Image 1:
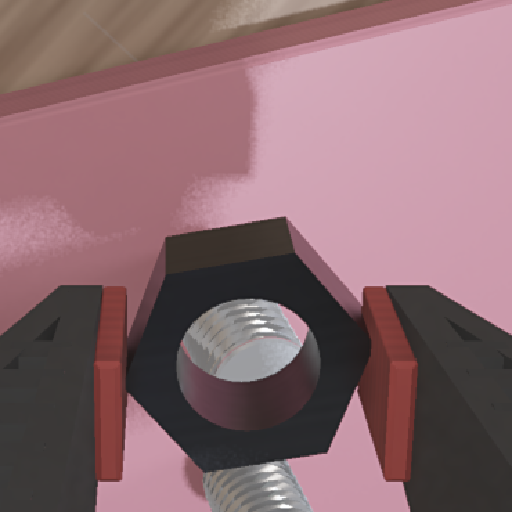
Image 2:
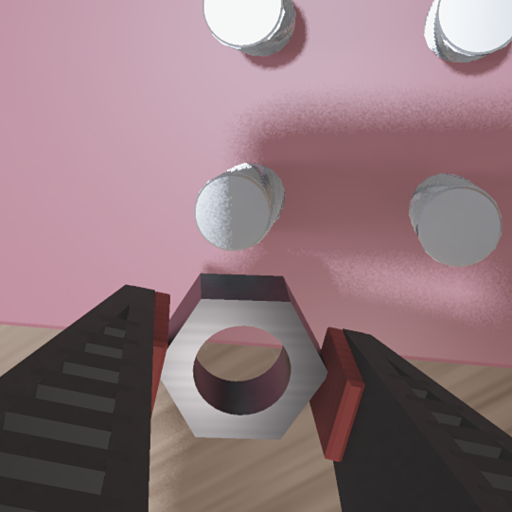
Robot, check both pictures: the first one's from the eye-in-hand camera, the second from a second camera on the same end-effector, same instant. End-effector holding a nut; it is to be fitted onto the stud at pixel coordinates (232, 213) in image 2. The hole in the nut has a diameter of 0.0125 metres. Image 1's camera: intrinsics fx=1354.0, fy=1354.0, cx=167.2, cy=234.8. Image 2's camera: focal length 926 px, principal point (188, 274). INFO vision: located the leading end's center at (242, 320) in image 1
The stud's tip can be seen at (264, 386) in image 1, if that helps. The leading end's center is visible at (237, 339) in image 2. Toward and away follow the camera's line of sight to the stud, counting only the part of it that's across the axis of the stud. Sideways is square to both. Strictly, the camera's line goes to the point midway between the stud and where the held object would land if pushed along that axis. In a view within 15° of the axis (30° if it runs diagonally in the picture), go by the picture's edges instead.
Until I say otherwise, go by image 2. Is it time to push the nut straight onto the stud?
No. Swing the nut's back end 10° left and 8° up in the image, pivoting on its leading end. Shift the nut 2.6 mm left and 16.1 mm up in the image. Then slide it straight on.
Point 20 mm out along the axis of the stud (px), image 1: (321, 495)
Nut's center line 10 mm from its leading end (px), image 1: (248, 365)
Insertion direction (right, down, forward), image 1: [-0.21, -0.41, 0.89]
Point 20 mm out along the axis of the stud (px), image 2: (210, 231)
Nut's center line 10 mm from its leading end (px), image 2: (241, 370)
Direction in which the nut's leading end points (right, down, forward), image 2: [0.00, -0.32, 0.95]
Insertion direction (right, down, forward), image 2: [0.18, -0.18, 0.97]
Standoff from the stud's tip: 12.1 mm
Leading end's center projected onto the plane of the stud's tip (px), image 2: (248, 320)
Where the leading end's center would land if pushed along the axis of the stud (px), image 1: (211, 265)
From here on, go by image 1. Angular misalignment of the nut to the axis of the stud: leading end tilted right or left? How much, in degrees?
Right, 8°
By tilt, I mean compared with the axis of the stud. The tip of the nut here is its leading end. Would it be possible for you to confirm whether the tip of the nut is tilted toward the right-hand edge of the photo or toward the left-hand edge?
It is tilted toward the right-hand edge.
